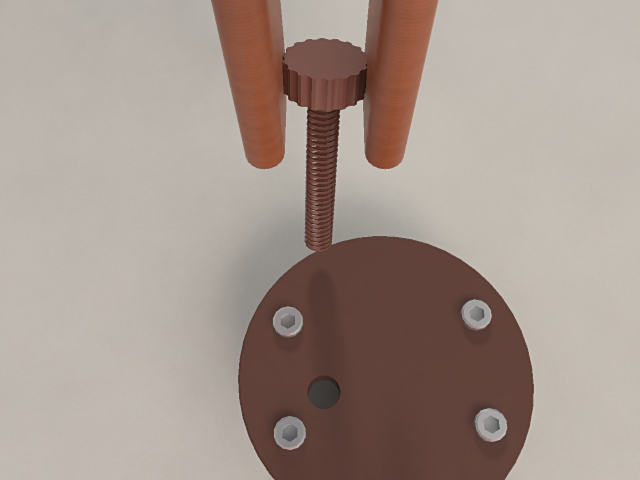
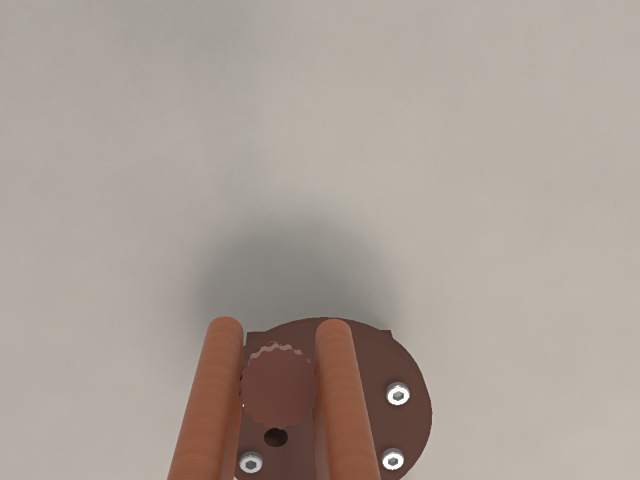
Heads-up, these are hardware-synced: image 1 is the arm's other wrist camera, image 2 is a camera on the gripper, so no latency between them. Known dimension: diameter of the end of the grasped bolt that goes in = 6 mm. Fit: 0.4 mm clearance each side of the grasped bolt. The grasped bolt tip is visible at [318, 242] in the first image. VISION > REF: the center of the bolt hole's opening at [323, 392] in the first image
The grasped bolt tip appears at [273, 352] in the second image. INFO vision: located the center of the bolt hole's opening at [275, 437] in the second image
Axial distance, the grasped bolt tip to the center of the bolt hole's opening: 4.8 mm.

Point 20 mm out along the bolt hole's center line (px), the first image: [323, 377]
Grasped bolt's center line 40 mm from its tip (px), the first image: [325, 70]
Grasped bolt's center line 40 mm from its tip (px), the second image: [278, 385]
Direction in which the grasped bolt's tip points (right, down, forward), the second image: [-0.11, 0.03, 0.99]
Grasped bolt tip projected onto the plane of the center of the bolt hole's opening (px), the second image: [274, 342]
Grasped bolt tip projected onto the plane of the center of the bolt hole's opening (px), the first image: [318, 250]

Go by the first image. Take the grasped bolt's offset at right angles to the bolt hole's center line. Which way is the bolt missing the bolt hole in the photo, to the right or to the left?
It's missing it to the left.

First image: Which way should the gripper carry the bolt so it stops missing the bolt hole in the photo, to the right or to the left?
It should carry it to the right.

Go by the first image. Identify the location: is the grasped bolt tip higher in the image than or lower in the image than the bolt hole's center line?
Higher

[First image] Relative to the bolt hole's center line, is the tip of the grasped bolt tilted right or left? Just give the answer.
Left

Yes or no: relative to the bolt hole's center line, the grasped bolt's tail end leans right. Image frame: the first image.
Yes

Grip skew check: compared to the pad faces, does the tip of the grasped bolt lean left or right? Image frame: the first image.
Left

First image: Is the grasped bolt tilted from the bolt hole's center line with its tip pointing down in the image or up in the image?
Down

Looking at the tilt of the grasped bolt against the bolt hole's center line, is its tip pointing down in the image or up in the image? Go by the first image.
Down
